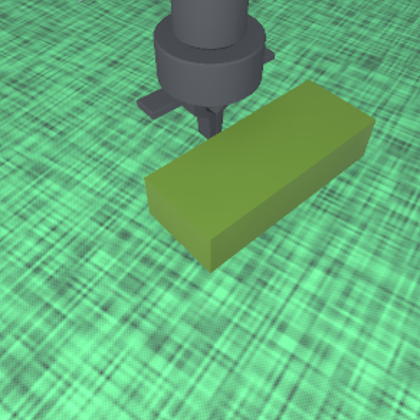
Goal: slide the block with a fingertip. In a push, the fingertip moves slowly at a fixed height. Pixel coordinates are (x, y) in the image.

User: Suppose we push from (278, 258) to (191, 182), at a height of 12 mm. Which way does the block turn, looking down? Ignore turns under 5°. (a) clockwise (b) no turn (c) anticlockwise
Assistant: a
